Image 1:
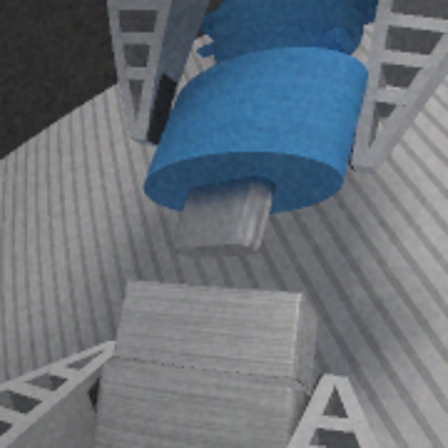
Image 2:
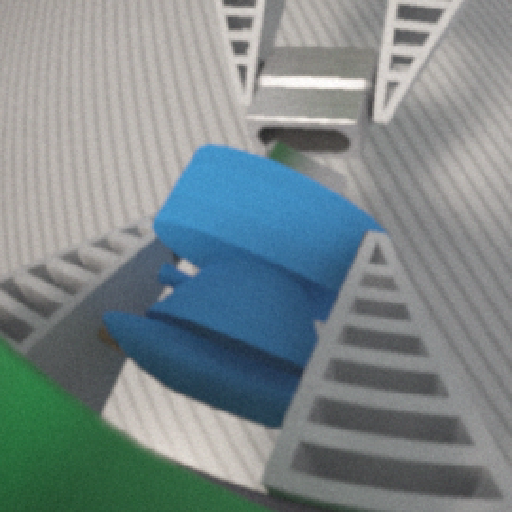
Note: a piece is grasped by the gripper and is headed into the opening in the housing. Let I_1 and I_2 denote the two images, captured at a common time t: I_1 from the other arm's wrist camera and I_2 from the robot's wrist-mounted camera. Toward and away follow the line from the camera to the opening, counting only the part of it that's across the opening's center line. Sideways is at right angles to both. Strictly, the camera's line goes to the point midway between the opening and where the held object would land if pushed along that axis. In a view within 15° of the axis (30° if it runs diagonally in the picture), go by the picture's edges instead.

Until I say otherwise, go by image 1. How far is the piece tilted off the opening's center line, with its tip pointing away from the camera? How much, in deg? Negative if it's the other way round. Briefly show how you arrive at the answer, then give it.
Tip at (211, 251)
50 mm back along its center line: (282, 35)
If it were straight, that would be at (264, 41)
The difference has a component of 10.9 px towards the camera
At about 3.01 px/mm, that's 10.9 / 3.01 = 3.6 mm
Its tail end leans asin(3.6 / 50) = 4° that way, so its tip points away from the camera
Final answer: 4
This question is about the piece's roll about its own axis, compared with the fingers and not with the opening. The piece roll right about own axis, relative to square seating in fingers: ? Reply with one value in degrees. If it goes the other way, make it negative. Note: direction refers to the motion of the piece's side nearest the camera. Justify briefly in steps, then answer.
Across its tip, its midline runs from (201, 246) to (221, 256)
Square in the fingers, that would run from (207, 246) to (216, 256)
So it's rolled about 30° left
Final answer: -30
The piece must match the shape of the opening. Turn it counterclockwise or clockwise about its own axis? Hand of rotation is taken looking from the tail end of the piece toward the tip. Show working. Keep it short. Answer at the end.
Across its tip, its midline runs from (201, 246) to (221, 256)
Matched to the opening, that would run from (207, 246) to (216, 256)
So it's rolled about 30° clockwise
Final answer: Counterclockwise
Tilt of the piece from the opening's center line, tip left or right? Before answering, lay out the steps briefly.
Tip at (211, 251)
50 mm back along its center line: (282, 35)
If it were straight, that would be at (264, 41)
The difference has a component of 15.6 px right
At about 4.47 px/mm, that's 15.6 / 4.47 = 3.5 mm
Its tail end leans asin(3.5 / 50) = 4° that way, so its tip points left
Final answer: Left
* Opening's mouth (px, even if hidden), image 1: (223, 298)
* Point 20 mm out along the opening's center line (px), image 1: (242, 195)
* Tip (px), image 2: (308, 164)
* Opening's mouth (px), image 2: (302, 139)
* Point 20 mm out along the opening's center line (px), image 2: (283, 200)
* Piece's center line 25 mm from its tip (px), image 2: (274, 246)
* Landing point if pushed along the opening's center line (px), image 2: (315, 140)
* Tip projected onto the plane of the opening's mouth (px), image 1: (203, 296)
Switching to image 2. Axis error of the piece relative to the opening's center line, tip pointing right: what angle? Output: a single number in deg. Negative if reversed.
6
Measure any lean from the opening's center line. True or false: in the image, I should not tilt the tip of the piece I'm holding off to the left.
False
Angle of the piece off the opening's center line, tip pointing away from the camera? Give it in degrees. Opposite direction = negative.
0
